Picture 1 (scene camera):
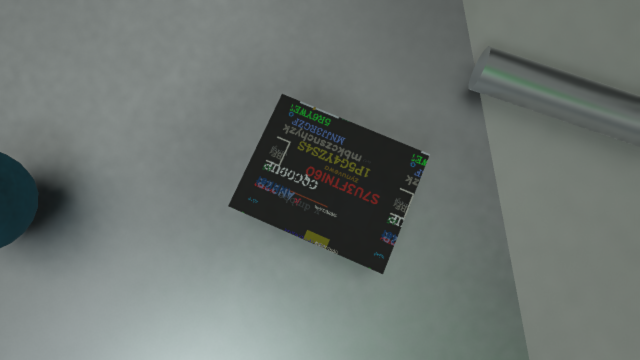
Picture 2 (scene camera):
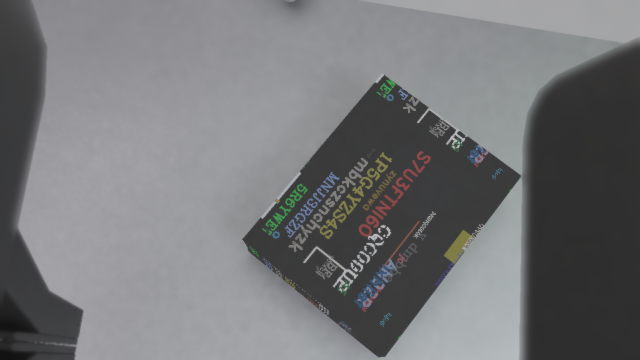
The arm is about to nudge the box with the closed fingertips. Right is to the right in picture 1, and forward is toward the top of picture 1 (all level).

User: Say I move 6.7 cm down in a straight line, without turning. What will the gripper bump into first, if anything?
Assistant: Nothing
